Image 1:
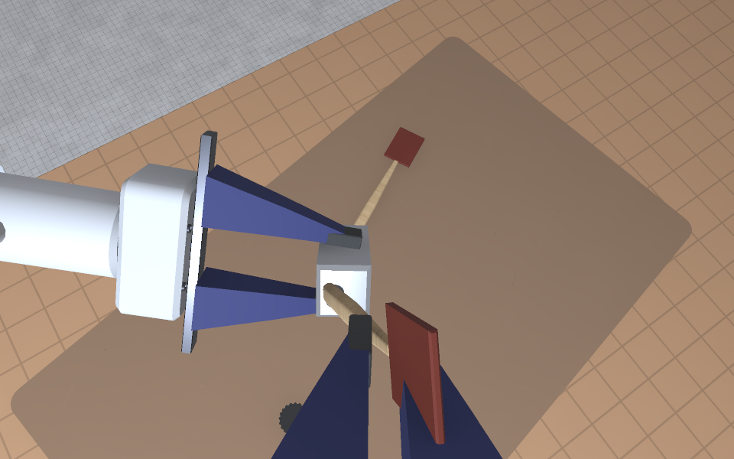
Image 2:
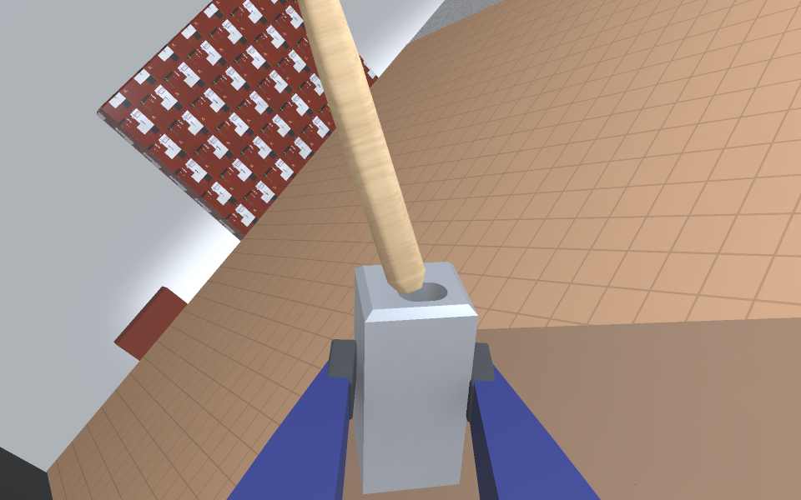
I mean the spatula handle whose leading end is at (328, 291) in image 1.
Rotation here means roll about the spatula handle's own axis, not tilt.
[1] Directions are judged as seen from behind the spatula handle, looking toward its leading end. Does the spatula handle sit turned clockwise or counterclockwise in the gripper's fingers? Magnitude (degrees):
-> Counterclockwise, 7 deg
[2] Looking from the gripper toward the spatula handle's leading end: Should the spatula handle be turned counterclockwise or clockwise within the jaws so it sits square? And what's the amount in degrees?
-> Clockwise, 7 deg
